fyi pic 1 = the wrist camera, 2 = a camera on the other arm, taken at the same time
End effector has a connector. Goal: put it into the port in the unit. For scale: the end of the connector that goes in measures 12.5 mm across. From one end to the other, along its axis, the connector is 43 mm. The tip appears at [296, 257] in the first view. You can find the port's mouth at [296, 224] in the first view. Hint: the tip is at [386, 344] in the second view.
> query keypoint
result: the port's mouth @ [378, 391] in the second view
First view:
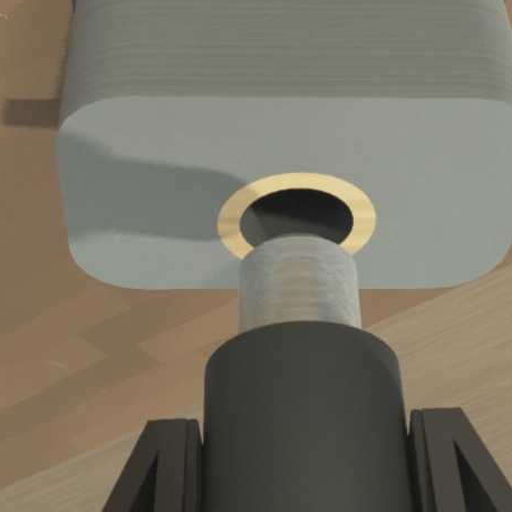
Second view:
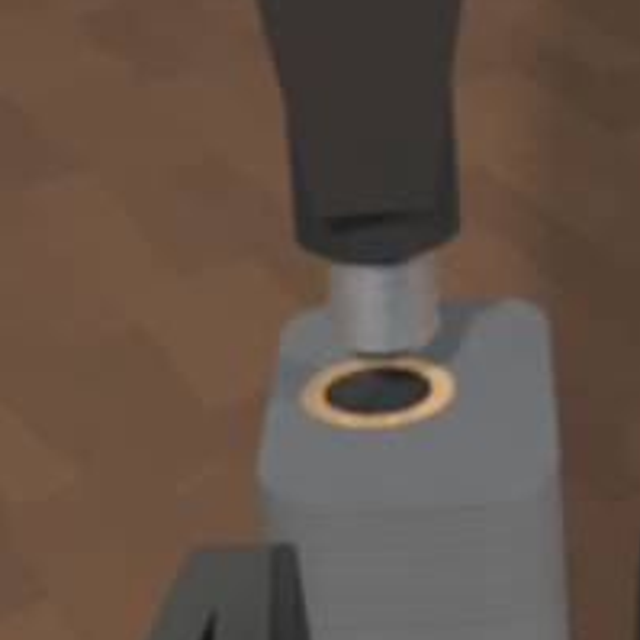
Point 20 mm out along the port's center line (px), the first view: [306, 385]
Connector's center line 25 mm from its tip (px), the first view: [307, 483]
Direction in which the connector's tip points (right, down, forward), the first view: [-0.02, -0.70, 0.71]
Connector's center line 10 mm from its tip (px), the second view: [380, 262]
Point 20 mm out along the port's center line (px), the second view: [366, 227]
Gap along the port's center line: 5.5 mm
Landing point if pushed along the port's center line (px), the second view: [389, 389]
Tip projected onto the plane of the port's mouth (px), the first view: [293, 217]

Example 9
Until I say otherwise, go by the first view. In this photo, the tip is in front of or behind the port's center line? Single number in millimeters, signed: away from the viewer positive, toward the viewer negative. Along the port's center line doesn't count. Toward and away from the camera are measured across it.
-1.3

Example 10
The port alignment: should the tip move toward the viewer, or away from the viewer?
Away
